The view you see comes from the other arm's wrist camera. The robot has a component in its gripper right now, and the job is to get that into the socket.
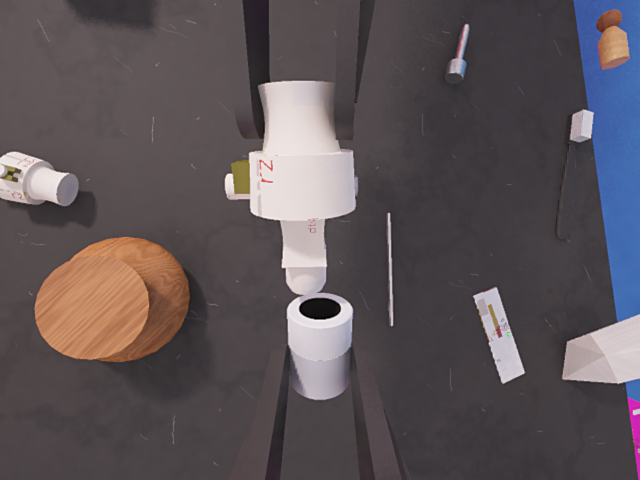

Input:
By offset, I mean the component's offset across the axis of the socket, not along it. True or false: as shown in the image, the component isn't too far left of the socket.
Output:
False
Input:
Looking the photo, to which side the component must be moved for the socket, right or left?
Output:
Right
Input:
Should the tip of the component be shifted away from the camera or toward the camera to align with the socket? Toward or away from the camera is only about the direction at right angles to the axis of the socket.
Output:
Toward
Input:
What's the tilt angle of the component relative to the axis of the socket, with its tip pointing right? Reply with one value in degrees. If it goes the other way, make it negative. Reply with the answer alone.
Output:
1
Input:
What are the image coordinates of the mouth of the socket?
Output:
(320, 308)
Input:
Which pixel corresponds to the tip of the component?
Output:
(306, 287)
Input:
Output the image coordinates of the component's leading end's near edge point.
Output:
(306, 294)
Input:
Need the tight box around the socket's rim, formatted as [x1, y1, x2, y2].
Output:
[298, 297, 341, 320]
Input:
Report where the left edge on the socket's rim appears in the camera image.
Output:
(298, 308)
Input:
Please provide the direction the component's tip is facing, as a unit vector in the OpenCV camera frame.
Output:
[0.02, 0.94, 0.33]
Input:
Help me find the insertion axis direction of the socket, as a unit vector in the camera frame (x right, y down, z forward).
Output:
[0.00, 0.94, 0.33]
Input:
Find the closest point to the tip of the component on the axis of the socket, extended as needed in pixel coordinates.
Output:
(320, 289)
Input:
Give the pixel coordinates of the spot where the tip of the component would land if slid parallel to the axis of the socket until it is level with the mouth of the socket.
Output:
(306, 305)
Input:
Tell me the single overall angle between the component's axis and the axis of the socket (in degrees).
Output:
1°
